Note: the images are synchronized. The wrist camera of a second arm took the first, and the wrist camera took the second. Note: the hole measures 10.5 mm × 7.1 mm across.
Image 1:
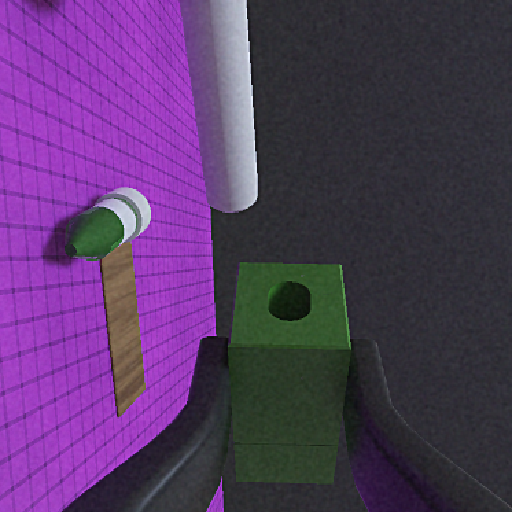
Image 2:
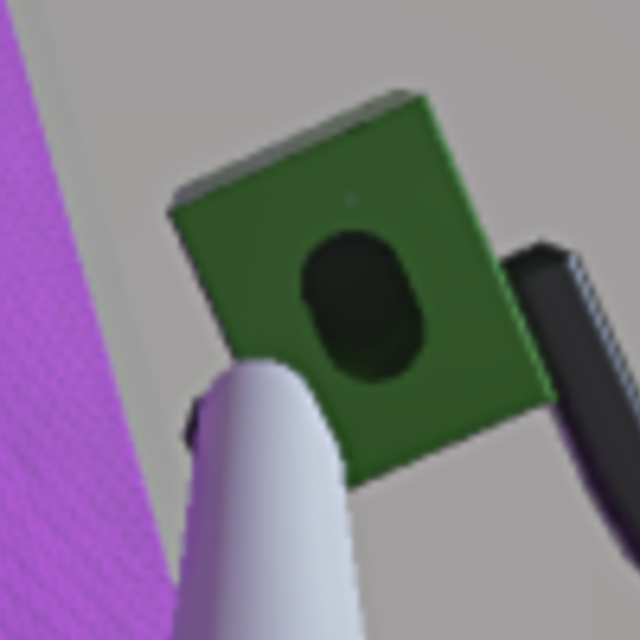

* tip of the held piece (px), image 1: (232, 194)
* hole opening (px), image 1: (289, 300)
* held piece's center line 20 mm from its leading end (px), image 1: (217, 39)
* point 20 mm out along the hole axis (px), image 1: (293, 191)
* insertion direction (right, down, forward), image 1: [-0.01, 0.75, 0.66]
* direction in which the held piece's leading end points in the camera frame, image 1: [0.04, 0.71, 0.70]
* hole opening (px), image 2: (362, 306)
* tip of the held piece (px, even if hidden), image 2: (270, 441)
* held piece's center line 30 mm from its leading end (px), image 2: (271, 570)
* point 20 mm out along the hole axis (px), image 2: (379, 336)
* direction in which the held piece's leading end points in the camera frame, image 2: [0.02, -0.27, 0.96]
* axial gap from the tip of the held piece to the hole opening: 21 mm
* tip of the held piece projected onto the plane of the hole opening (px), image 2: (265, 398)
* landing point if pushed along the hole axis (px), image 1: (238, 310)
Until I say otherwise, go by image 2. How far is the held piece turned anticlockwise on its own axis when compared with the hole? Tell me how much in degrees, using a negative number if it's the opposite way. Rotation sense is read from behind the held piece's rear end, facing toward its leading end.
2.0
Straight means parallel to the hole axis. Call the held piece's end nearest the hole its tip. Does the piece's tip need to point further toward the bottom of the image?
Yes
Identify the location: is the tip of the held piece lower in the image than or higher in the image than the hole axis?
lower
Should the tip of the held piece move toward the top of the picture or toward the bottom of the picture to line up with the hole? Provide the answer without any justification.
up
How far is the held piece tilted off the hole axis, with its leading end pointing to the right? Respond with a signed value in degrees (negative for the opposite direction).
0.7
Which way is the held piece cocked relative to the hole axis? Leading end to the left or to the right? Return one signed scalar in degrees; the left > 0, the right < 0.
-0.7
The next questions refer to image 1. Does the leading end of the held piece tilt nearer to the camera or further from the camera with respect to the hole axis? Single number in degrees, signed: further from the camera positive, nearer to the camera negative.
3.3
